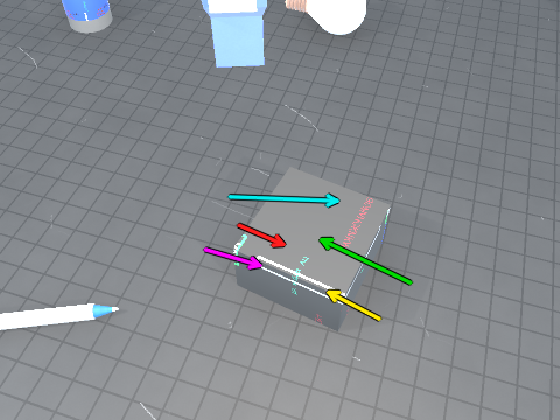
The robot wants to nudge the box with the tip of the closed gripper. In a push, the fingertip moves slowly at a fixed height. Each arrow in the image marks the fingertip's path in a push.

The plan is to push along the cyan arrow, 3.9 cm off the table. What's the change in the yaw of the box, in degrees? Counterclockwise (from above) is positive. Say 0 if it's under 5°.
-44
